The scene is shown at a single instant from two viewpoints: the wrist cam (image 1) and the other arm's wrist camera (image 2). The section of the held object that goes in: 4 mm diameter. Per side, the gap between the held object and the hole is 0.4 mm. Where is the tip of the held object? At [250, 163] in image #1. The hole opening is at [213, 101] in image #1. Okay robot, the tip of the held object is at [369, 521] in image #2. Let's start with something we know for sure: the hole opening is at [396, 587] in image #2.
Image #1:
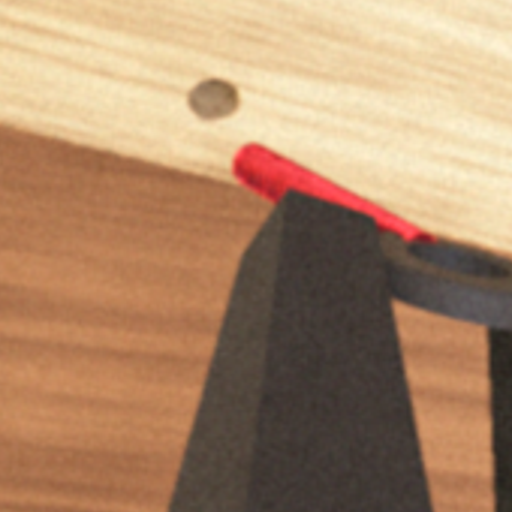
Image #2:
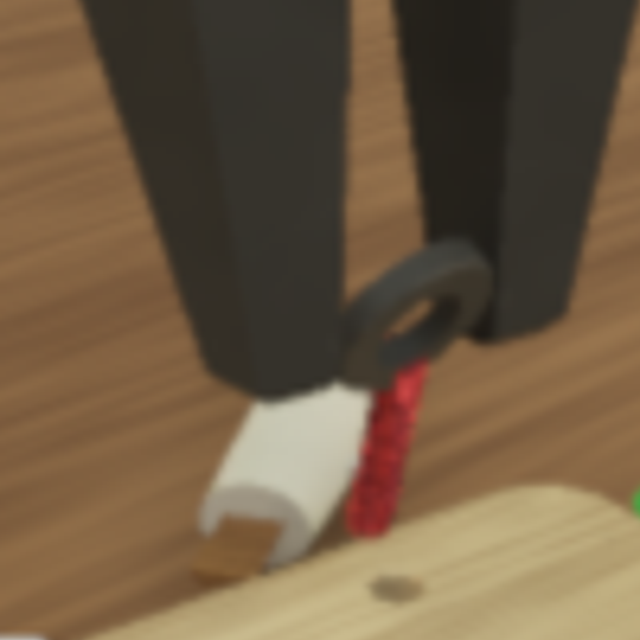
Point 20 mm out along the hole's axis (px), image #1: [222, 254]
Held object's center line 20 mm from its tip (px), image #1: [370, 230]
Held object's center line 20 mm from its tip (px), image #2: [393, 399]
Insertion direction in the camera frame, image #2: [-0.01, 0.89, 0.46]
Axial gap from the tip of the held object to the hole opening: 7.5 mm
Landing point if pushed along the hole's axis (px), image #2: [367, 598]
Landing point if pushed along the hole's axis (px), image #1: [245, 110]
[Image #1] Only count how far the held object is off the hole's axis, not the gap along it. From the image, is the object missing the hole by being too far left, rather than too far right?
No
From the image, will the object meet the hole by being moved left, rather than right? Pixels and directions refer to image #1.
Yes
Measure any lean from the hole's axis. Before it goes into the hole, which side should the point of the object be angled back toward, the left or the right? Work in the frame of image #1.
It should be angled back toward the right.
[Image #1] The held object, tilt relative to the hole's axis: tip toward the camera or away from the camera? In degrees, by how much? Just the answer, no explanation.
Away, 21 deg
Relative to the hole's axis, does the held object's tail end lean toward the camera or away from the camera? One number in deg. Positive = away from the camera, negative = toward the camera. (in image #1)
-21
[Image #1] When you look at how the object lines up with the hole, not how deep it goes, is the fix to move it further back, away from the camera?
No
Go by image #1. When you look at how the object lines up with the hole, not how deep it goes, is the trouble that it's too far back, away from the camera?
Yes
